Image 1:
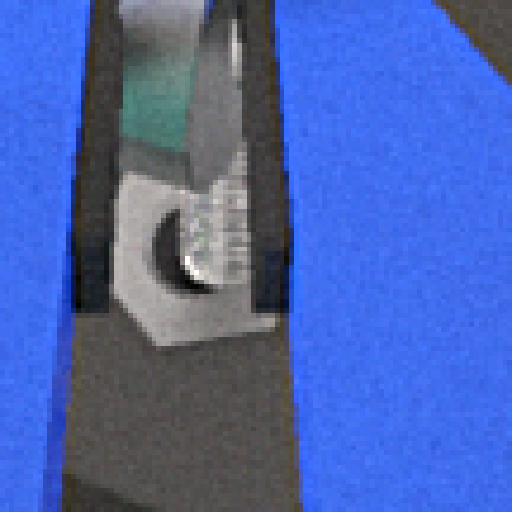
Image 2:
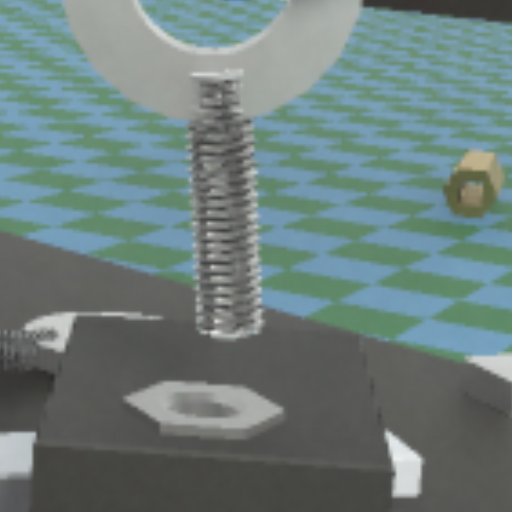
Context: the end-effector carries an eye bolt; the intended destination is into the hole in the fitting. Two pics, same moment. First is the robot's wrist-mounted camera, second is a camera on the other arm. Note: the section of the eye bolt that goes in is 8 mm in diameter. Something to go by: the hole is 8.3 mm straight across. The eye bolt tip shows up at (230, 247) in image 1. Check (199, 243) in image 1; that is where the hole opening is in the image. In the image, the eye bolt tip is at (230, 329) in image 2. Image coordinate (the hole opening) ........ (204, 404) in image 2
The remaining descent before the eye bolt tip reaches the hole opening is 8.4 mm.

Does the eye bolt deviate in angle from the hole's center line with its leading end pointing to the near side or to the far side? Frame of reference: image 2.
far side
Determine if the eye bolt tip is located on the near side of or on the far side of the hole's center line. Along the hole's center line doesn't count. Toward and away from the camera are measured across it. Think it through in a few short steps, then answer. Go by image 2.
Image 2: leading end at (230, 329), hole at (204, 404)
Image 1: leading end at (230, 247), hole at (199, 243)
Let g be the gap along the axis, d the offset away from image 2's camera, and s the offset to the right in image 2
s ≈ 2.4 mm
In image 2 it looks 9.0 mm out along the axis: 0.95 g + 0.3 d = 9.0
In image 1 it looks 2.5 mm across the axis (right is positive): 0.95 d - 0.33 s = 2.5
Solving: g = 8.4 mm, d = 3.5 mm
Answer: far side
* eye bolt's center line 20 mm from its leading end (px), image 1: (236, 113)
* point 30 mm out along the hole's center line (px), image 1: (205, 93)
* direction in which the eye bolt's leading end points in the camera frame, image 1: [-0.01, 0.62, 0.78]
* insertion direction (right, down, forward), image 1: [-0.01, 0.51, 0.86]
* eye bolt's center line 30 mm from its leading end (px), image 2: (217, 73)
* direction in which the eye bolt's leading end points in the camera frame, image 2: [0.05, 0.93, 0.37]
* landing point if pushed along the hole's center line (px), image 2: (224, 397)
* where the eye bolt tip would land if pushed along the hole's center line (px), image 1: (227, 282)
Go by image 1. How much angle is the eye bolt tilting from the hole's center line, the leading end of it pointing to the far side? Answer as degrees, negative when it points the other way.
-8
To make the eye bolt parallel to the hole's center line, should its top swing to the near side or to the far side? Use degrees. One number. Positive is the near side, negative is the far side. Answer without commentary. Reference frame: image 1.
8
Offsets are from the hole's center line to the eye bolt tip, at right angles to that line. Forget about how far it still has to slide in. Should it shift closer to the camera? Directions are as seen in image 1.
No
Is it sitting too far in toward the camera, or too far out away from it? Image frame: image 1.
Too far in toward the camera
